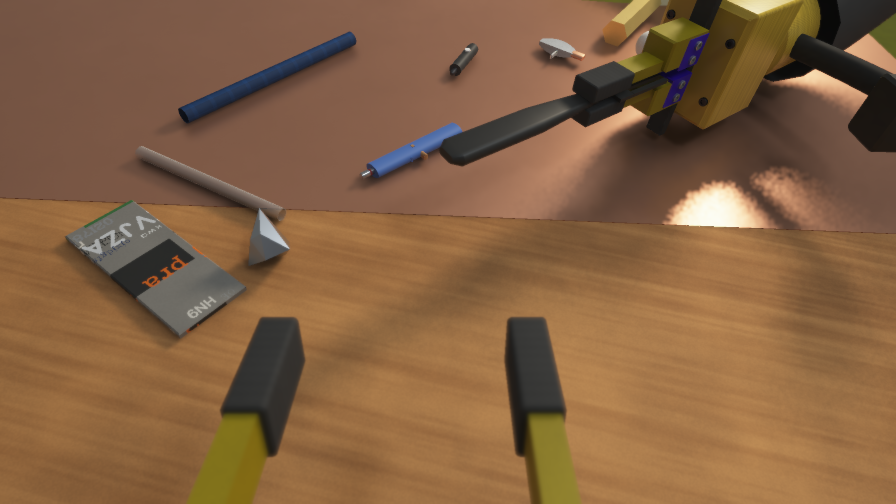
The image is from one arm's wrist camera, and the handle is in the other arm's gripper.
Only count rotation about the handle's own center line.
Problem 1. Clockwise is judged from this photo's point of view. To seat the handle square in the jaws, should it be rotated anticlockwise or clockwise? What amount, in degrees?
4° anticlockwise
